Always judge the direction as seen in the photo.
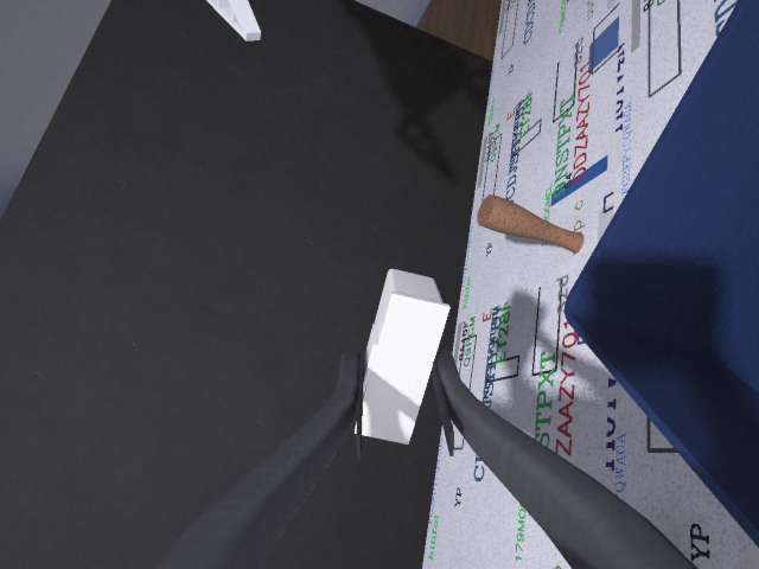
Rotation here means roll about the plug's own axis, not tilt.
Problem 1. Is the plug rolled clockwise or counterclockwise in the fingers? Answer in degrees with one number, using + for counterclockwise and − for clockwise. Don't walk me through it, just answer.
-15
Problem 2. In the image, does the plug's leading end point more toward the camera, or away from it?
away
